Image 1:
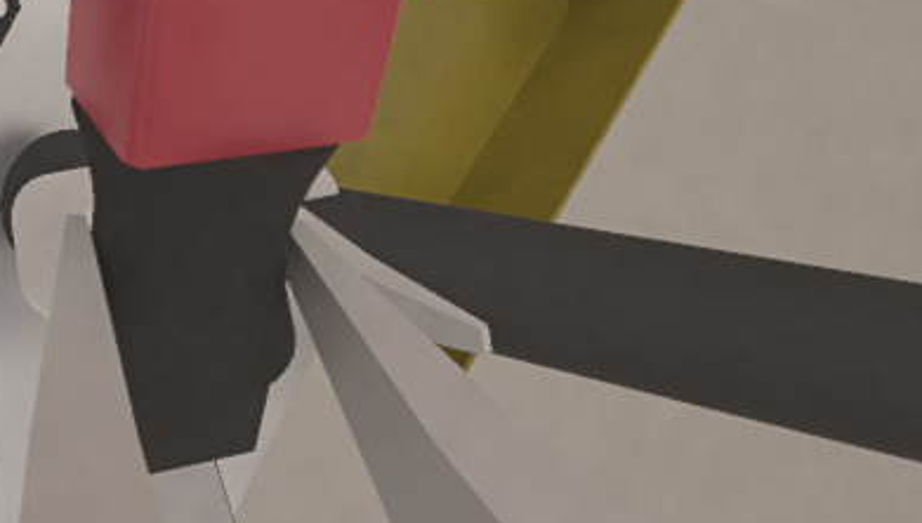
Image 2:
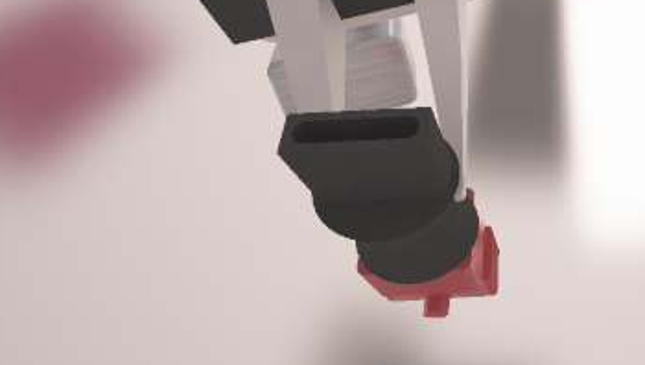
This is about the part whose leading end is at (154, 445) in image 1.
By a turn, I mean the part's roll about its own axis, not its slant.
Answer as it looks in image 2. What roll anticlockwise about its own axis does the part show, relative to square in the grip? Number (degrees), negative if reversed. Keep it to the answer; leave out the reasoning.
-14

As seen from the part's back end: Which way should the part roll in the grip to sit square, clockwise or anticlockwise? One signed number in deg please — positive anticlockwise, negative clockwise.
-14

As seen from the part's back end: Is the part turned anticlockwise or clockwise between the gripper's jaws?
Anticlockwise

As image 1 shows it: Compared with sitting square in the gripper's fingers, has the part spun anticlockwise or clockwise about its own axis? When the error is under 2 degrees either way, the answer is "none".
Anticlockwise
